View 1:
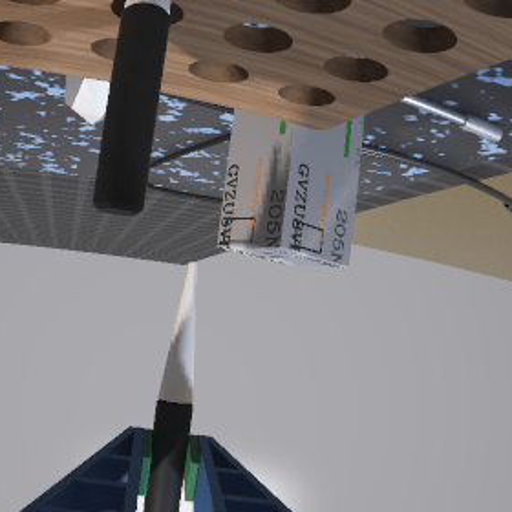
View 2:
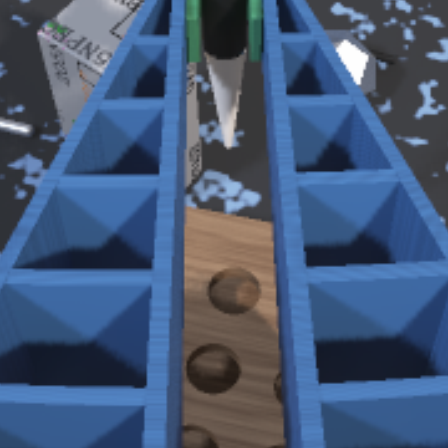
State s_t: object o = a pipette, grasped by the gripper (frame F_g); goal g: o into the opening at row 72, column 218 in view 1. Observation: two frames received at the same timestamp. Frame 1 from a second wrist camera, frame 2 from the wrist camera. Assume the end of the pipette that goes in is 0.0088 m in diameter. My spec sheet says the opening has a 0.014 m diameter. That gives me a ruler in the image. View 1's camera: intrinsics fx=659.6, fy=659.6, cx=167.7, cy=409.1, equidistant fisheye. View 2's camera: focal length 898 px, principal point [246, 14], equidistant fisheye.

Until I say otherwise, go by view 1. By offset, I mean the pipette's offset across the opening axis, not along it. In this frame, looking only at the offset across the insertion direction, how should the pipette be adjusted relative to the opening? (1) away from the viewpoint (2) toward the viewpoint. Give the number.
2
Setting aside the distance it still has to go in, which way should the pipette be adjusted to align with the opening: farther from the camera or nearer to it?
Nearer
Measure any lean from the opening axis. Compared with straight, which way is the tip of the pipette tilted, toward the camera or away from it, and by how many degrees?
Toward the camera, 2°
